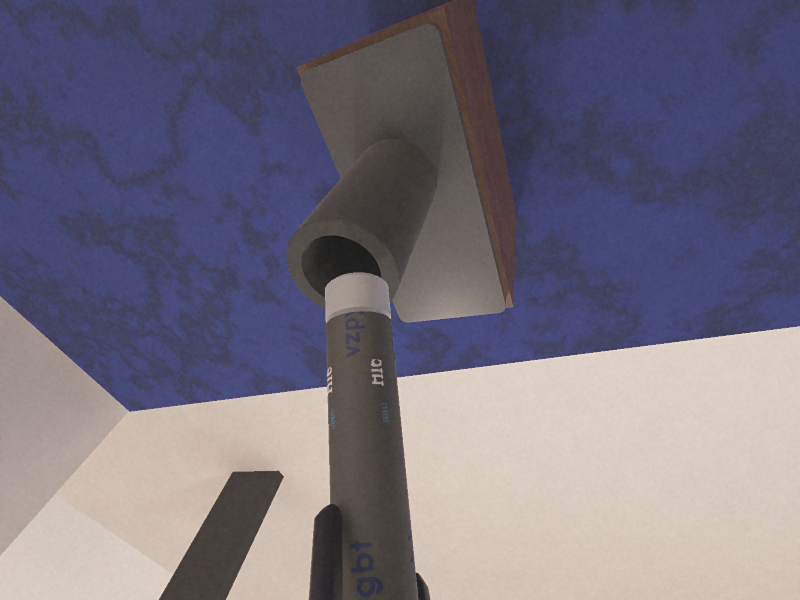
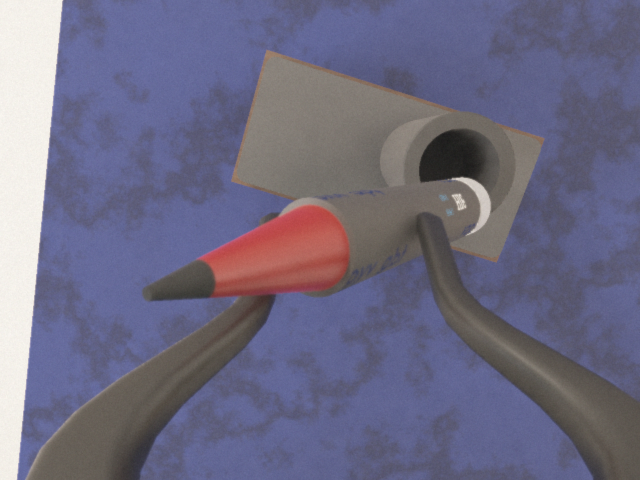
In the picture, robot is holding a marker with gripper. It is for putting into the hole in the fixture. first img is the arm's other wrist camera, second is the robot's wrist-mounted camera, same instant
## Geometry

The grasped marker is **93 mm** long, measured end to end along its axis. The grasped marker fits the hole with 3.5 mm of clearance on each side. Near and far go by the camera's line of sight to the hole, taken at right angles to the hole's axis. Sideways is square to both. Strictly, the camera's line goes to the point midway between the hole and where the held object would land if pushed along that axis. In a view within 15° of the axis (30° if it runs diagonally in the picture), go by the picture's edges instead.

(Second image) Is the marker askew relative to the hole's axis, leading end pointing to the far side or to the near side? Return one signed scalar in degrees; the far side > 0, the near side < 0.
31
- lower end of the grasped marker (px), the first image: (356, 285)
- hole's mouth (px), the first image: (340, 272)
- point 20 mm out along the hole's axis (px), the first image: (309, 325)
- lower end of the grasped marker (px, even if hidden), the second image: (462, 206)
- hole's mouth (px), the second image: (459, 169)
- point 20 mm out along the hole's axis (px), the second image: (482, 174)
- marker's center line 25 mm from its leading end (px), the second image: (424, 216)
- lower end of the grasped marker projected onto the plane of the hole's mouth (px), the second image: (453, 201)
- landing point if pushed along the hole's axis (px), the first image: (368, 262)
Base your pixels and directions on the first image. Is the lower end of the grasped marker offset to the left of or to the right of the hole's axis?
right
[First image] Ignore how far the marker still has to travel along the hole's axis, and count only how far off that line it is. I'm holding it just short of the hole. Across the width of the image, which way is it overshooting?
To the right.
